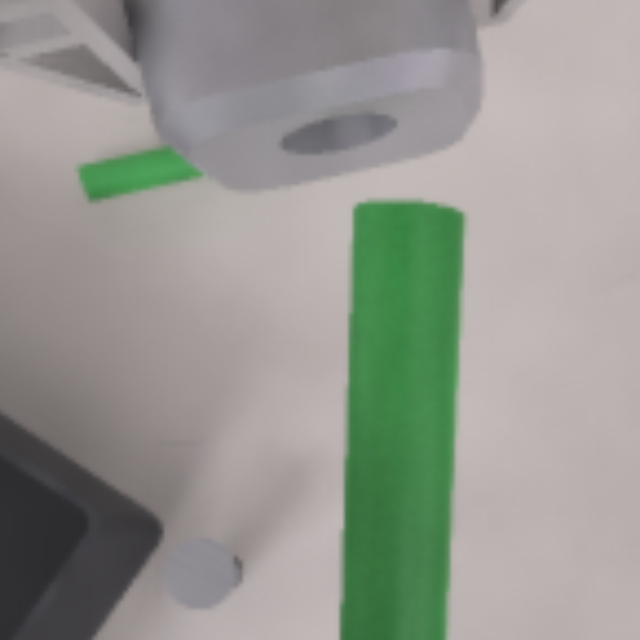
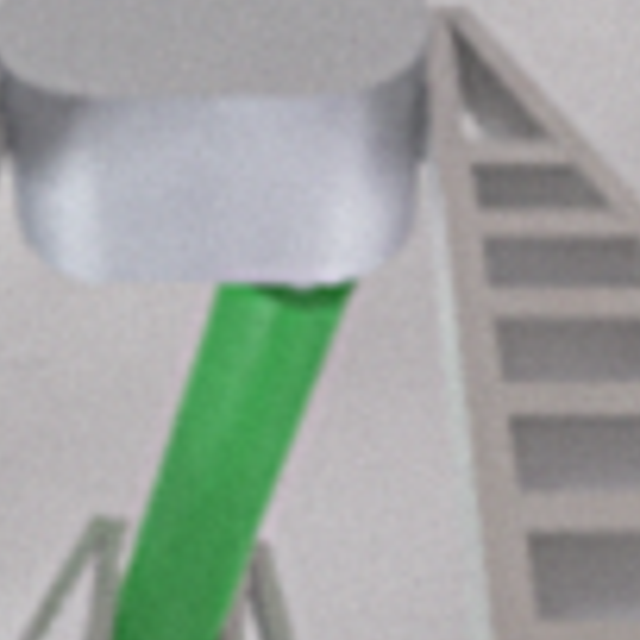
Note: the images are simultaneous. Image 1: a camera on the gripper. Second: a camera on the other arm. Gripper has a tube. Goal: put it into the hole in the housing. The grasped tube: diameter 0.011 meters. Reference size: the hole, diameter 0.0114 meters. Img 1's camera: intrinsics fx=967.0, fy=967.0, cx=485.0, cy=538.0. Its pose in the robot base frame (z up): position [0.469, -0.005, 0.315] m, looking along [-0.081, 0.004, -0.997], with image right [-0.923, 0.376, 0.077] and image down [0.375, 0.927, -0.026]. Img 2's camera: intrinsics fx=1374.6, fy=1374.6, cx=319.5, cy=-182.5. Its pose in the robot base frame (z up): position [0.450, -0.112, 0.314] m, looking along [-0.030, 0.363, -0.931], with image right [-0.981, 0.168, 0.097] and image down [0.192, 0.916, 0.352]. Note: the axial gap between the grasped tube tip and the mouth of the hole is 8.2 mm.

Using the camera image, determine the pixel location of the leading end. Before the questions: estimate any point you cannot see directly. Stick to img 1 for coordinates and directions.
(409, 213)
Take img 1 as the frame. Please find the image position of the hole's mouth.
(338, 134)
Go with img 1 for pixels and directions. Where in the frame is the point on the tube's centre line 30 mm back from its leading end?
(398, 516)
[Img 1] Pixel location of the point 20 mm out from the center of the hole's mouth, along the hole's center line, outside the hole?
(385, 342)
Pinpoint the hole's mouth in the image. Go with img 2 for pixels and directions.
(231, 196)
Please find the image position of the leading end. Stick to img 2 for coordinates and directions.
(295, 256)
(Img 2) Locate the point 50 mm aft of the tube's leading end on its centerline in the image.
(168, 613)
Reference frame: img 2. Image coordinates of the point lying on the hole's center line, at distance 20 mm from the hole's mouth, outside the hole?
(238, 365)
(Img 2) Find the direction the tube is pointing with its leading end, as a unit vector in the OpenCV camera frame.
[0.26, -0.85, -0.45]
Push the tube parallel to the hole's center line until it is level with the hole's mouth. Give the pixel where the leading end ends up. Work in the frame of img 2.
(294, 183)
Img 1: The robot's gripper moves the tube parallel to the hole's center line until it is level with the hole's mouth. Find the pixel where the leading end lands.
(390, 127)
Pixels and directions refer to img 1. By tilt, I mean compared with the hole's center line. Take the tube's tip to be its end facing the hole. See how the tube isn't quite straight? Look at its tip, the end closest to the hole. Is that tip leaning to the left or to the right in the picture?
Right
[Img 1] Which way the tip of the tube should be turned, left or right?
It should be turned to the left.
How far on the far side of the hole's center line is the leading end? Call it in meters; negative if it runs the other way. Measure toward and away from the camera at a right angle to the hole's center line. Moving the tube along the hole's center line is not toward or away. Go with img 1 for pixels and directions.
+0.0012
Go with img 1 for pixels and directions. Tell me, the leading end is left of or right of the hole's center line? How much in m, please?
right, 0.0050 m
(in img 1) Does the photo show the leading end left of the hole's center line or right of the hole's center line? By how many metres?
right, 0.0050 m
